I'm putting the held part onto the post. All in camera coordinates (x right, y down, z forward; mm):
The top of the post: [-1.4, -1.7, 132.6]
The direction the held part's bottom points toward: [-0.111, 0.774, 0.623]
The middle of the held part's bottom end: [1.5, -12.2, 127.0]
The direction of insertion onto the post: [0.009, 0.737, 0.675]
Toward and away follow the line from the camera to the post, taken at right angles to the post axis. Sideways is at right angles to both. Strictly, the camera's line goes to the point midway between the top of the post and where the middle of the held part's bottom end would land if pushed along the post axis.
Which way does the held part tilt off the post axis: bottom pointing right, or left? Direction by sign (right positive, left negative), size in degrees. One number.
-7
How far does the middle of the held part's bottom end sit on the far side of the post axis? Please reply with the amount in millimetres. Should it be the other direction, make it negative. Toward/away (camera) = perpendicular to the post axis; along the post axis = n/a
3
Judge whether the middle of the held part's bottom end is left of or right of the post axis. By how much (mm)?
3 mm right
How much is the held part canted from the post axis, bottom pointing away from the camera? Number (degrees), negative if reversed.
-4
